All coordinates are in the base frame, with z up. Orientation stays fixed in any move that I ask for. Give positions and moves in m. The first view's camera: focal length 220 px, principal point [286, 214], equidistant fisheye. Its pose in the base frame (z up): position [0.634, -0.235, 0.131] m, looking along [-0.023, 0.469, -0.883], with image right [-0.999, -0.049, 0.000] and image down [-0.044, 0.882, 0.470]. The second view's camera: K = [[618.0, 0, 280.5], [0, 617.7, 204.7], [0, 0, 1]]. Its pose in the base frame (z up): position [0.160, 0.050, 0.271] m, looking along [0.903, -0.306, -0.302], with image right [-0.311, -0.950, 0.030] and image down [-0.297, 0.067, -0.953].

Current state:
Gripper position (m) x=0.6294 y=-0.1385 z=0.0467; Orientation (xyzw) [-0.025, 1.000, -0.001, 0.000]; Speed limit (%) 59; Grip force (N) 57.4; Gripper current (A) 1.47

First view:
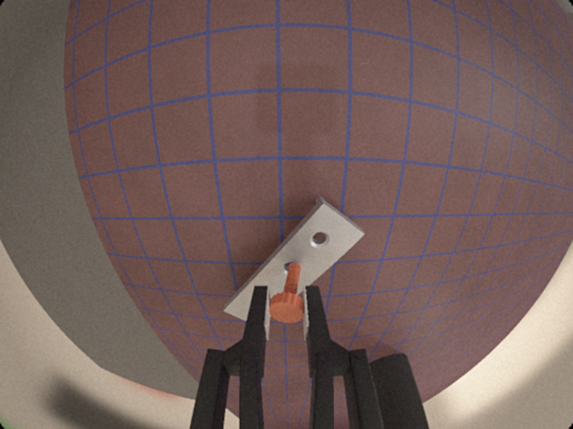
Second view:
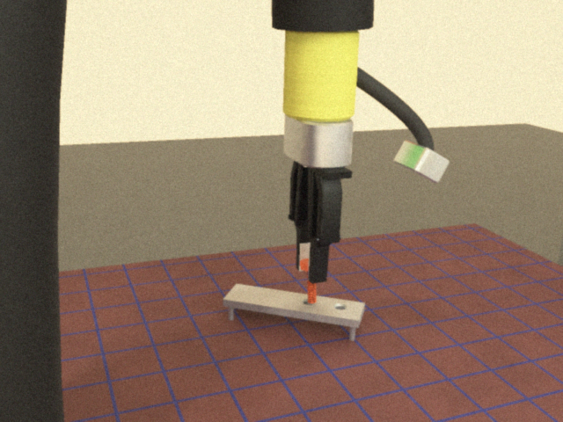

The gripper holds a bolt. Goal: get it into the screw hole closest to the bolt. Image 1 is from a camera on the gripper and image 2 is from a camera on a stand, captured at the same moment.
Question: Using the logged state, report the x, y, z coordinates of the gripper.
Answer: x=0.6294 y=-0.1385 z=0.0467
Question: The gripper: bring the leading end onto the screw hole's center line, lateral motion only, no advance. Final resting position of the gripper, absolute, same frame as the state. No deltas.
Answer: x=0.6321 y=-0.1360 z=0.0467
